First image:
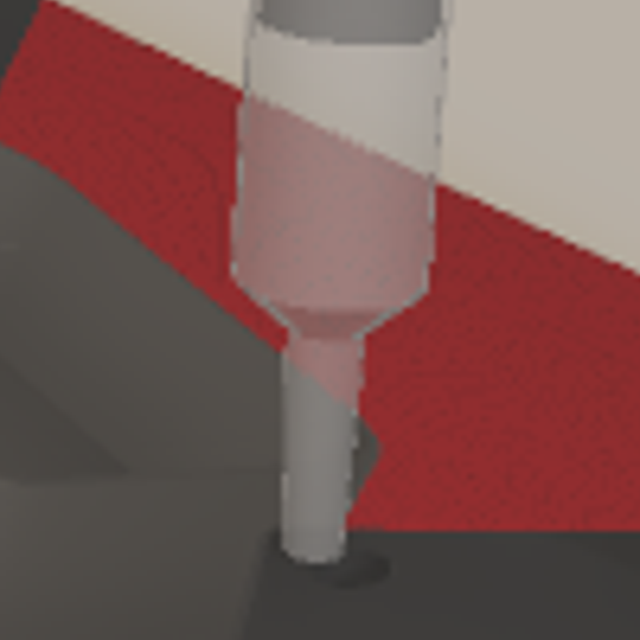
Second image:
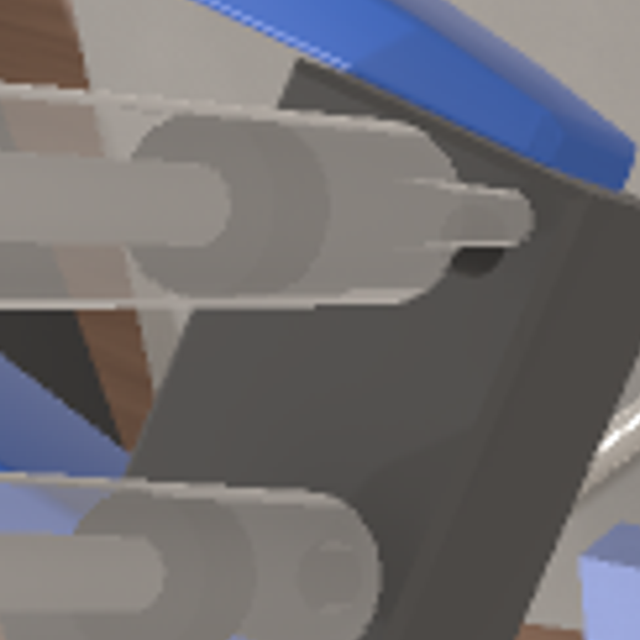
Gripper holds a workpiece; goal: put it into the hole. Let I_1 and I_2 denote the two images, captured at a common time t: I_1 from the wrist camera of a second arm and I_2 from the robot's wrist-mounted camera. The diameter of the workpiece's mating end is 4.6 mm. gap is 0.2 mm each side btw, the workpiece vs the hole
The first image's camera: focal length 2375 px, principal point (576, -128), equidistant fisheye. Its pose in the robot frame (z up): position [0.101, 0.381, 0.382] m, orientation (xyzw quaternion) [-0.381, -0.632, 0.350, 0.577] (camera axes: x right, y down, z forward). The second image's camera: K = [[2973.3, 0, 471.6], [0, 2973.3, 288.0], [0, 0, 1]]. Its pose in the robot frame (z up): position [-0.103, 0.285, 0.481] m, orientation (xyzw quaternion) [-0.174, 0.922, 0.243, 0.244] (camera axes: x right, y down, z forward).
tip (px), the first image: (312, 549)
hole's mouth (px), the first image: (349, 568)
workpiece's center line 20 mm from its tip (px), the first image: (333, 230)
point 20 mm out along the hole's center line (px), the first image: (338, 248)
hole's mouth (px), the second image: (472, 240)
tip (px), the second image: (508, 218)
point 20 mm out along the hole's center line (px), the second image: (324, 204)
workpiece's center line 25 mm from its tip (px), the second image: (316, 209)
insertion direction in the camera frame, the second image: [0.45, 0.09, 0.89]
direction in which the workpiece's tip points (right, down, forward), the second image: [0.46, 0.00, 0.89]
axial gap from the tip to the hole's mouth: 0.0003 m
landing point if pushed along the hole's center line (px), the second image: (510, 218)
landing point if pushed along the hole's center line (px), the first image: (312, 553)
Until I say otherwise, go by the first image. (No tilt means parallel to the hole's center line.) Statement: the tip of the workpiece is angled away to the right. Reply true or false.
false
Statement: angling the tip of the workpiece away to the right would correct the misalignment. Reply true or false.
true
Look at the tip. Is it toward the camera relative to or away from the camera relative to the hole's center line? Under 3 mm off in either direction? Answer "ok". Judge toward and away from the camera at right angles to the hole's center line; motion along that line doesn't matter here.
ok
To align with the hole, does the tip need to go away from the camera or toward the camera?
toward
